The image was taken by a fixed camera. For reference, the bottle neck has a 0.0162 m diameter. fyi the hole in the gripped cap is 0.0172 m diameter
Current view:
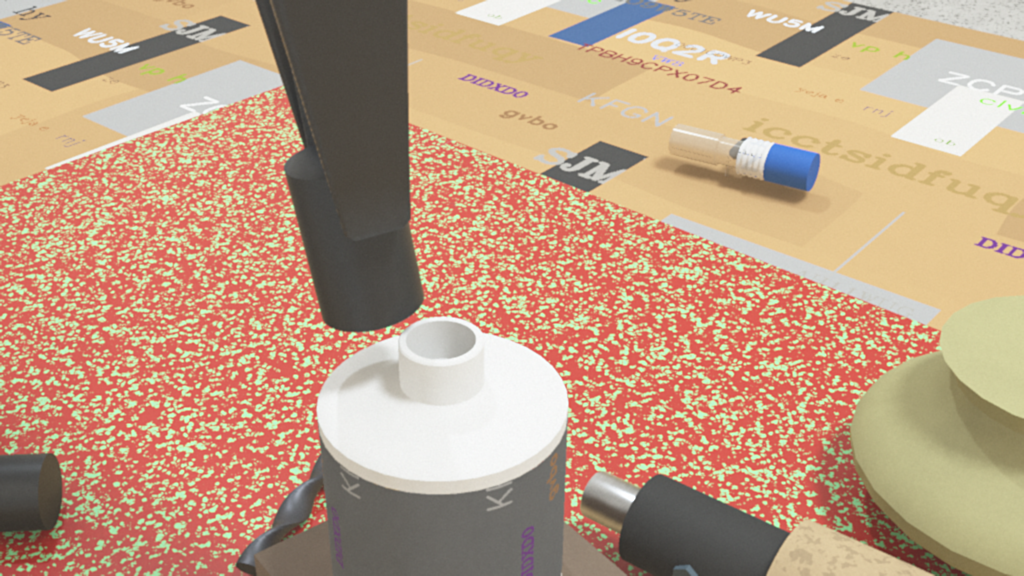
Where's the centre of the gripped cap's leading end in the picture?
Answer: [373, 306]
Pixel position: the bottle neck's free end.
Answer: [441, 339]
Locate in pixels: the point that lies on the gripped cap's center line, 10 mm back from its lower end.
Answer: [362, 260]
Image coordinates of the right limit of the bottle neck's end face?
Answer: [484, 337]
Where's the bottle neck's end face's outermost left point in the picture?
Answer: [397, 341]
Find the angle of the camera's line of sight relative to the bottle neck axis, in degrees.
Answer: 56°
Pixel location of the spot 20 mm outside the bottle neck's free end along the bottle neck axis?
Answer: [438, 246]
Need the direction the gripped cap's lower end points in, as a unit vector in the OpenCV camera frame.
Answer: [0.15, 0.87, 0.47]
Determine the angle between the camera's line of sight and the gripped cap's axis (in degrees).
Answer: 63°
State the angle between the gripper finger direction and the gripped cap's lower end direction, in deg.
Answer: 10°
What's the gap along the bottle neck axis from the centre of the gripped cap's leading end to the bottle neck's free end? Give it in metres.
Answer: 0.003 m
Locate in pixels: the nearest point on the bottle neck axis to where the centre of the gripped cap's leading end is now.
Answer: [440, 327]
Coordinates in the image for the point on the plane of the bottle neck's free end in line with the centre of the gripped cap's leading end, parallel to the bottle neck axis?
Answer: [374, 318]
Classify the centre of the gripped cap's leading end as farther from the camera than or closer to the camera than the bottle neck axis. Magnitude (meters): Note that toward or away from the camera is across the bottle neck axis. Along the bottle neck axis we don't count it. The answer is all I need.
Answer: Farther, 0.008 m
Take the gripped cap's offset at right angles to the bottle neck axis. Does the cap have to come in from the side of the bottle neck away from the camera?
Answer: Yes
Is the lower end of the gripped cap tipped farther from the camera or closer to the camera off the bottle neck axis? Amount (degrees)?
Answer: Closer, 4°
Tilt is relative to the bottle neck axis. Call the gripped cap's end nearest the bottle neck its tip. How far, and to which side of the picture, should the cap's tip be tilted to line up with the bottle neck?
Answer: 8° to the left
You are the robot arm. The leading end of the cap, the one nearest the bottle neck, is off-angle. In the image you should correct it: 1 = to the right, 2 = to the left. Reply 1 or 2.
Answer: 2
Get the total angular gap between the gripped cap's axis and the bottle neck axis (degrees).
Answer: 9°
